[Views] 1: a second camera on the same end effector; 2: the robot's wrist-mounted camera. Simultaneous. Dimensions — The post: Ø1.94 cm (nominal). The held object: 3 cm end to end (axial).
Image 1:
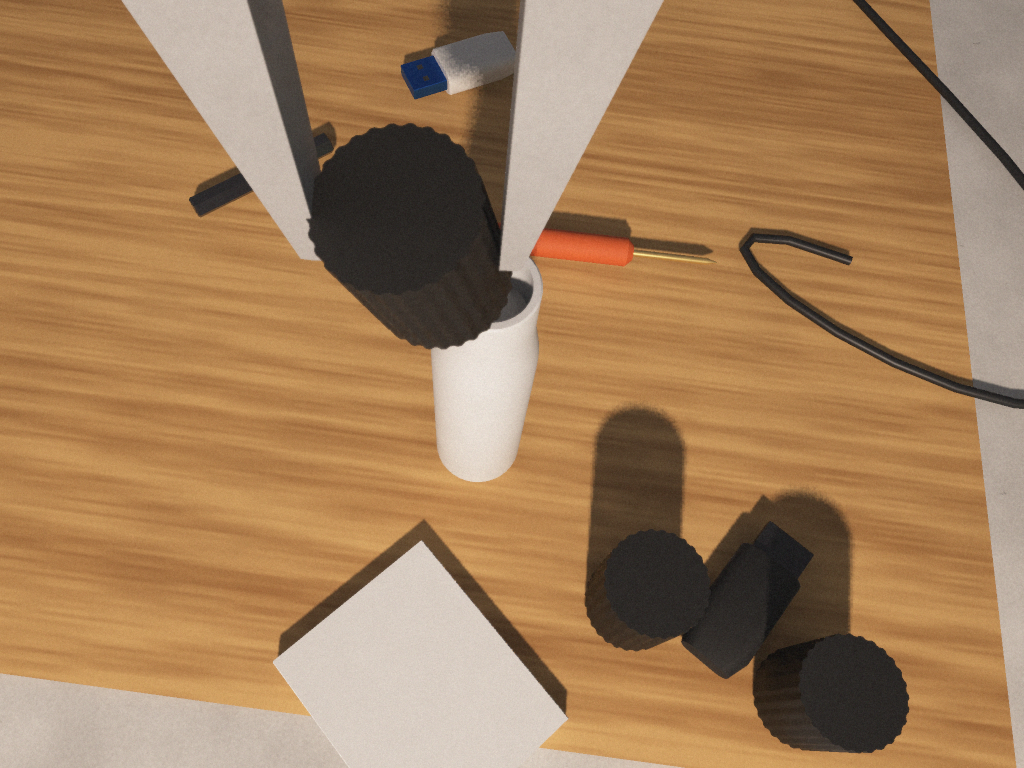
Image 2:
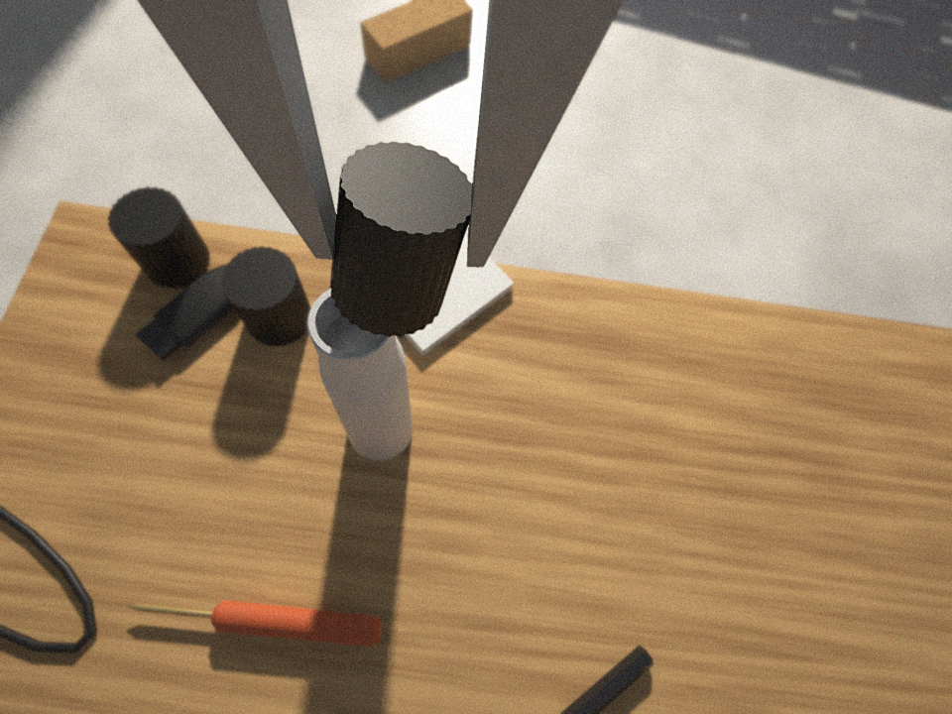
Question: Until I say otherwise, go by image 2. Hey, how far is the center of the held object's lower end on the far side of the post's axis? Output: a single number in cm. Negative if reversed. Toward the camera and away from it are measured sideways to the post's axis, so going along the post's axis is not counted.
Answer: 0.1
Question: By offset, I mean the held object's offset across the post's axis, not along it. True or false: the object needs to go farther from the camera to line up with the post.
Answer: False
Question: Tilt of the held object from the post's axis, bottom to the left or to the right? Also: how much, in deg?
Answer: Left, 13°
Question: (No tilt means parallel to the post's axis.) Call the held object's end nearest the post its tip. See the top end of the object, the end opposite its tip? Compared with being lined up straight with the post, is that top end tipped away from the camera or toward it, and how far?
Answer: Away from the camera, 9 degrees.
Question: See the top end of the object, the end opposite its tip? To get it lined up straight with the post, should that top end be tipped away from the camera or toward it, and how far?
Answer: Toward the camera, 9 degrees.
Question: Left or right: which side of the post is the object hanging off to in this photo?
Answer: right
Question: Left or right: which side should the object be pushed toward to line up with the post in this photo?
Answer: left
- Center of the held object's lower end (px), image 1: [440, 279]
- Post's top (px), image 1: [490, 284]
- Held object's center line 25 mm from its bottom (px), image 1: [403, 221]
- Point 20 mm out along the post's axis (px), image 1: [495, 219]
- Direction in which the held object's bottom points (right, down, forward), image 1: [0.12, 0.19, 0.97]
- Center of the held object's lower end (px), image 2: [387, 291]
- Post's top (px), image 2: [350, 320]
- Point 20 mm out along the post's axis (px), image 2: [337, 274]
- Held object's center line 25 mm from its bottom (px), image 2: [405, 205]
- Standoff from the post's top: 0.7 cm
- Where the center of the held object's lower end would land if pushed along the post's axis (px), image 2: [389, 306]
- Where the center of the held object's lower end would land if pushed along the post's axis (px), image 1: [441, 300]
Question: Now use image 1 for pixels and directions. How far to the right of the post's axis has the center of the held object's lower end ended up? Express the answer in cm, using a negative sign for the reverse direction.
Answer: -0.9
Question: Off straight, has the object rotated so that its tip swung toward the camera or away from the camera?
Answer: Away from the camera
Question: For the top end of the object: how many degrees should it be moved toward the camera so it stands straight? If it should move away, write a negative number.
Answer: -12°
